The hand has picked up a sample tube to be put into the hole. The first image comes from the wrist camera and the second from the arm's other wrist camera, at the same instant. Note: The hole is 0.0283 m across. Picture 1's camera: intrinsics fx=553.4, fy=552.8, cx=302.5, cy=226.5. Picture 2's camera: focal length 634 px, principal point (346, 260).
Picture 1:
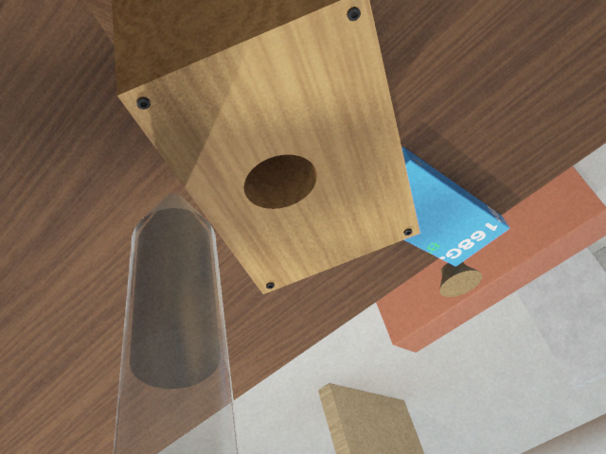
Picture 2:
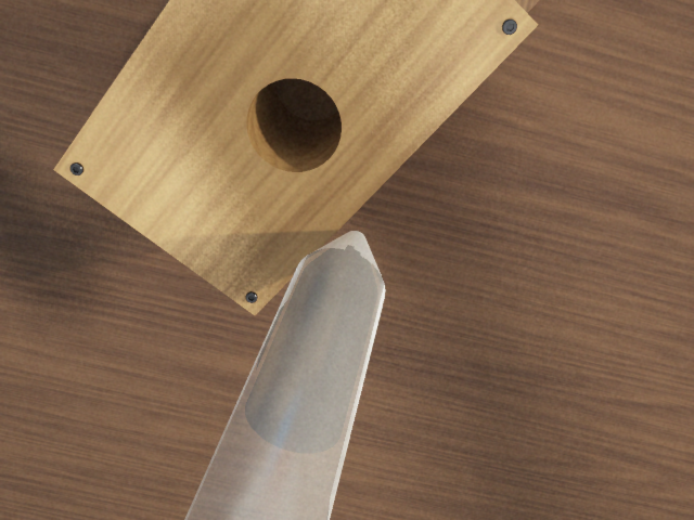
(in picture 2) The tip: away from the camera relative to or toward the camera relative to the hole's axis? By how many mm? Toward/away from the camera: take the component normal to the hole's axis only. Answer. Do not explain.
31.0 mm away
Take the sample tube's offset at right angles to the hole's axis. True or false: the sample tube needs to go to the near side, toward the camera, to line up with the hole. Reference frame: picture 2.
True
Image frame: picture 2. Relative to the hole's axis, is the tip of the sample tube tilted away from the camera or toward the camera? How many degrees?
11° toward
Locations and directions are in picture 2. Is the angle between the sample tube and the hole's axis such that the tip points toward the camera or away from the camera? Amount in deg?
11° toward
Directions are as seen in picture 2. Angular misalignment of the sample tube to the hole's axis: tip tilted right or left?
right
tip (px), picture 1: (173, 200)
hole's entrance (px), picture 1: (280, 183)
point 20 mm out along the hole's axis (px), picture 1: (293, 221)
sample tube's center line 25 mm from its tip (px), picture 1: (174, 243)
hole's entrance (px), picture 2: (294, 126)
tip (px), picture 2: (355, 239)
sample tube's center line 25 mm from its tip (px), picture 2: (338, 288)
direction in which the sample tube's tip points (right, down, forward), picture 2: [0.20, -0.59, 0.78]
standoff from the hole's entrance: 2.2 mm
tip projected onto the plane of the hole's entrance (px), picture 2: (355, 236)
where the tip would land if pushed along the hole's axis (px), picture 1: (173, 196)
